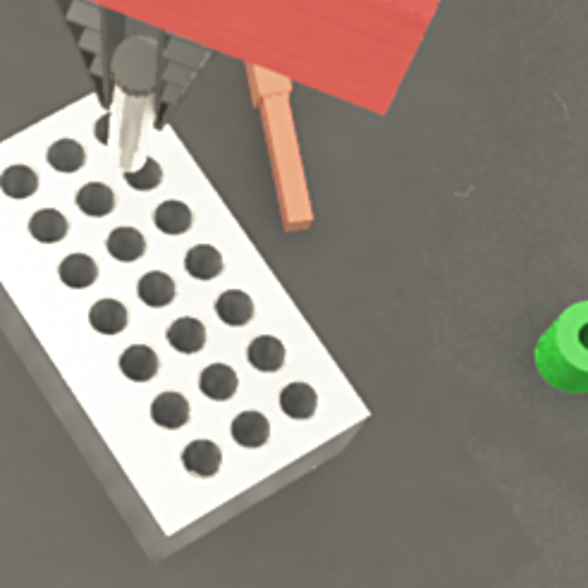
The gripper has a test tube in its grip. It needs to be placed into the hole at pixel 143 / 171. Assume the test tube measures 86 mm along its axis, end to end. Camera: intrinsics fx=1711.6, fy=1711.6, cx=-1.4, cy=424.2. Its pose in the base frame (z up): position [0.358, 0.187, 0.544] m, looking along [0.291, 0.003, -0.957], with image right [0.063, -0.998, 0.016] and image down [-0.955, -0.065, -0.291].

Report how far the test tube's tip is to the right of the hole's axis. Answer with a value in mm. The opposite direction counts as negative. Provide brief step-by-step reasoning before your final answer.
Leading end at [127, 154], hole at [143, 171]
Gap along the axis ≈ 18.4 mm
Pushed straight in, it lands at [122, 179]
Its miss has a component of 19.0 px left
Scale that way ≈ 3.12 px/mm
Offset = 19.0 / 3.12 = 6.1 mm
Answer: -6.1
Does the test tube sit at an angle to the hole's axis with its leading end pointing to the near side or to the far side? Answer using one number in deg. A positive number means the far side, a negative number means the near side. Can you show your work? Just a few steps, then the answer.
If it were straight, the test tube would be seen about 26° from end-on
It's seen about 16° from end-on
Its rear end leans 26 - 16 = 10° to the near side, so its leading end points to the far side
Answer: 10
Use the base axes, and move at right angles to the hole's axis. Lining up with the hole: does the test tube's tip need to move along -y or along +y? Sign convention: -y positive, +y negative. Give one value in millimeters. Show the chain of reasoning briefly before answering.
Move right ≈ 6.1 mm, along [-0.15, -0.99, 0.00]
Move to the far side ≈ 4.5 mm, along [0.99, -0.15, 0.00]
y: 6.1 × -0.99 + 4.5 × -0.15 = -6.7 mm
Answer: 6.7
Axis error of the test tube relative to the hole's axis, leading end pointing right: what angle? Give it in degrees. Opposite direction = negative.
1
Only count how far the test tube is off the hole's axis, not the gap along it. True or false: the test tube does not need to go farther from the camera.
False
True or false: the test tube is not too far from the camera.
True
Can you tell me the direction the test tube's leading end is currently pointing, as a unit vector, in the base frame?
[0.18, -0.04, -0.98]
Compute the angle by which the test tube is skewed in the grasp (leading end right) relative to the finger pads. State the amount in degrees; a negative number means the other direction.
-2
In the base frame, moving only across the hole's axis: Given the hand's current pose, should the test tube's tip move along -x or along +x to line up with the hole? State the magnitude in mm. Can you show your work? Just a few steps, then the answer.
Move right ≈ 6.1 mm, along [-0.15, -0.99, 0.00]
Move to the far side ≈ 4.5 mm, along [0.99, -0.15, 0.00]
x: 6.1 × -0.15 + 4.5 × 0.99 = 3.5 mm
Answer: 3.5 mm +x
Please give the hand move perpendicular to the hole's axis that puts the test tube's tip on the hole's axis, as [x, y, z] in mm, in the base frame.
[3.5, -6.7, 0.0]
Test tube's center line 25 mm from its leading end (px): [130, 131]
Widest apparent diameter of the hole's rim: 39 px
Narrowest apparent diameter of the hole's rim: 35 px
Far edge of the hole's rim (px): [146, 153]
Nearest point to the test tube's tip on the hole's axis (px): [149, 145]
